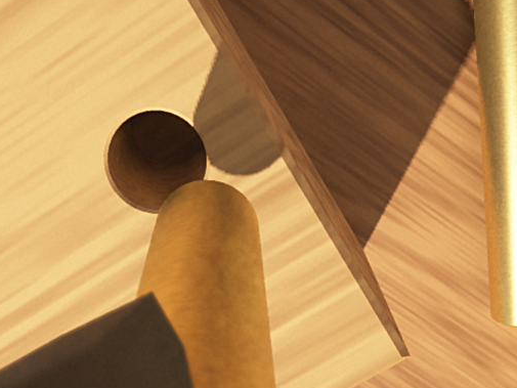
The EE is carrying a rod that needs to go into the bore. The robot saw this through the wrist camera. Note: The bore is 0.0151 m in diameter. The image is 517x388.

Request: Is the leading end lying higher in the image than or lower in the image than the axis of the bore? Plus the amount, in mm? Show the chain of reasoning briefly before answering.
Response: Leading end at (207, 229), bore at (157, 161)
Gap along the axis ≈ 13.4 mm
Pushed straight in, it lands at (209, 205)
Its miss has a component of 43.5 px down in the image
Scale that way ≈ 6.51 px/mm
Offset = 43.5 / 6.51 = 6.7 mm
Answer: Lower, 6.7 mm
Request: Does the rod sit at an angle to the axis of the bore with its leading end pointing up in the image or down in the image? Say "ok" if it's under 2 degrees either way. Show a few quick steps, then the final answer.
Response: Leading end at (207, 229)
30 mm back along its center line: (201, 307)
If it were straight, that would be at (201, 307)
The difference has a component of 0.2 px up in the image
At about 8.43 px/mm, that's 0.2 / 8.43 = 0.0 mm
Its rear end leans asin(0.0 / 30) = 0° that way
Answer: ok
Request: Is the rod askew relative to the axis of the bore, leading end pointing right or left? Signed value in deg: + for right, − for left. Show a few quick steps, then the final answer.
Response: Leading end at (207, 229)
30 mm back along its center line: (201, 307)
If it were straight, that would be at (201, 307)
The difference has a component of 0.1 px left
At about 9.02 px/mm, that's 0.1 / 9.02 = 0.0 mm
Its rear end leans asin(0.0 / 30) = 0° that way
Answer: 0
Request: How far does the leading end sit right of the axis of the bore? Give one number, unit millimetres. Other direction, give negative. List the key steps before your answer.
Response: Leading end at (207, 229), bore at (157, 161)
Gap along the axis ≈ 13.4 mm
Pushed straight in, it lands at (209, 205)
Its miss has a component of 51.1 px right
Scale that way ≈ 6.54 px/mm
Offset = 51.1 / 6.54 = 7.8 mm
Answer: 7.8
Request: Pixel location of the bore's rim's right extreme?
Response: (206, 161)
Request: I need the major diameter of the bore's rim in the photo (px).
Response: 102 px
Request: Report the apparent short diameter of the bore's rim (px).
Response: 97 px
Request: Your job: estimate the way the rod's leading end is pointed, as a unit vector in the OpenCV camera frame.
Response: [-0.01, -0.43, 0.90]
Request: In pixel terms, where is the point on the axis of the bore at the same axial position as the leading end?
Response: (150, 182)
